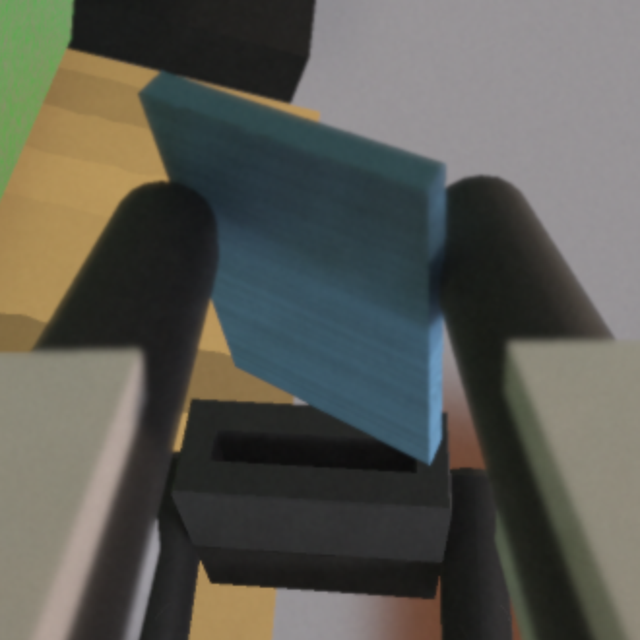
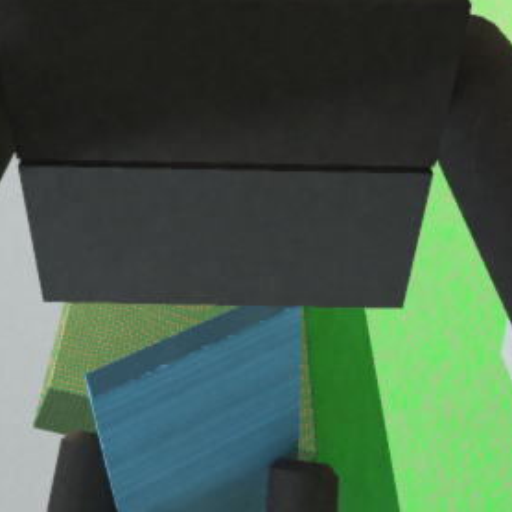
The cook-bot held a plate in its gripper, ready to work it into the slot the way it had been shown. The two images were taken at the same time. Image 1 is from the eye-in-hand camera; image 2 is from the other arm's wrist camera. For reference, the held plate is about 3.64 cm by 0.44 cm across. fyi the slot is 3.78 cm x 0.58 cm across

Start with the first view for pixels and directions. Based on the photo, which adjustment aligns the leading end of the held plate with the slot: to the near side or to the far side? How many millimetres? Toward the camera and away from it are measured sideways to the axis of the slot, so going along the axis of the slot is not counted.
far side, 1.3 mm

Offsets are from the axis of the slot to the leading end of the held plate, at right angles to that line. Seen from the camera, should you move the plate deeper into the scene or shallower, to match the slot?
Deeper

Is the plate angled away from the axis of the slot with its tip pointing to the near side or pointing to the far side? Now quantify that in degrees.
0°

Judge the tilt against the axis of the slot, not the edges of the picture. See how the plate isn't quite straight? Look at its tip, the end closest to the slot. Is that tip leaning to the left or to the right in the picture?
Right

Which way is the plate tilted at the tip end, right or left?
Right

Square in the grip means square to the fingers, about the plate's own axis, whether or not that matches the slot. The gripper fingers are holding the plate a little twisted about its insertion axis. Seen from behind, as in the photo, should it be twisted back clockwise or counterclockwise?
Counterclockwise

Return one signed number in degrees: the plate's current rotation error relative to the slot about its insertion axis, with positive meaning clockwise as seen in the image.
25

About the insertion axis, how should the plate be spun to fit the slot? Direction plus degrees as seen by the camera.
CCW 25°

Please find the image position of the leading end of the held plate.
(333, 401)

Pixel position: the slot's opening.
(313, 450)

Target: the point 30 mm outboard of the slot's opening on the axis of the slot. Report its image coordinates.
(304, 368)

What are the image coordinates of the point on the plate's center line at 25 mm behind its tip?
(317, 320)

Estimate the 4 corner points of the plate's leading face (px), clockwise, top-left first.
(249, 346), (441, 440), (430, 465), (235, 367)

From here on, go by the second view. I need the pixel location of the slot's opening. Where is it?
(224, 252)

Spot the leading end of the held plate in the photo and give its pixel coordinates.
(196, 337)

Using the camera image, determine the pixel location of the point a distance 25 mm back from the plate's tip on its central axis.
(205, 421)

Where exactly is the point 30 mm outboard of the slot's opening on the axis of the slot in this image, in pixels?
(221, 366)

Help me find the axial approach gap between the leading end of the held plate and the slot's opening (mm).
20.6 mm

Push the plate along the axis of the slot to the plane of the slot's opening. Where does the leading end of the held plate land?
(195, 255)

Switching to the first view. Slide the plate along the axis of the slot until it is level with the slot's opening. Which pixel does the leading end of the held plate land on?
(336, 455)

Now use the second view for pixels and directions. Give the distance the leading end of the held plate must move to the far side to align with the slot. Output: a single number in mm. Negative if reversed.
0.5
